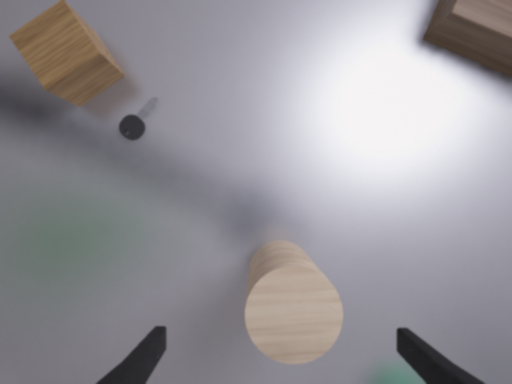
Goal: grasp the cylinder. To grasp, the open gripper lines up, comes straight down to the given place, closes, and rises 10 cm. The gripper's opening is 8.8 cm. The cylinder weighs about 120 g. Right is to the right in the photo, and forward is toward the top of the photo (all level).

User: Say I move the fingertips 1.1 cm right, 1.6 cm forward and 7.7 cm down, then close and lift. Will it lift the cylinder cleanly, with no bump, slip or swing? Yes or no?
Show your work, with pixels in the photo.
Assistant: Open fingertips: [217, 259] and [361, 260]
Their height above the table: 6.9 cm
Way in: clear.
The fingers overlap it by 3.0 cm from their tips.
They meet a corner or a slope.
That's too steep for friction to hold.
Answer: No

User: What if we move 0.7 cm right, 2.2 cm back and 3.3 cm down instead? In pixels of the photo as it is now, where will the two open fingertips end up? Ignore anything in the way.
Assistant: [200, 357] and [384, 358]

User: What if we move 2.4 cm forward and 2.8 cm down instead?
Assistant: [182, 261] and [371, 263]

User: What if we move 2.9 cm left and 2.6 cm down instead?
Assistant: [118, 314] and [309, 316]

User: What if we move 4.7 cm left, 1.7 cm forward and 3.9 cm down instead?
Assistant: [93, 271] and [269, 273]

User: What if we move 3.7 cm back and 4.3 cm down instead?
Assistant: [188, 375] and [361, 376]

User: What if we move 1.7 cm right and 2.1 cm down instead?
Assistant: [218, 318] and [416, 320]

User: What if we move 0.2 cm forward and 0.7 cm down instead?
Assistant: [171, 326] and [389, 327]
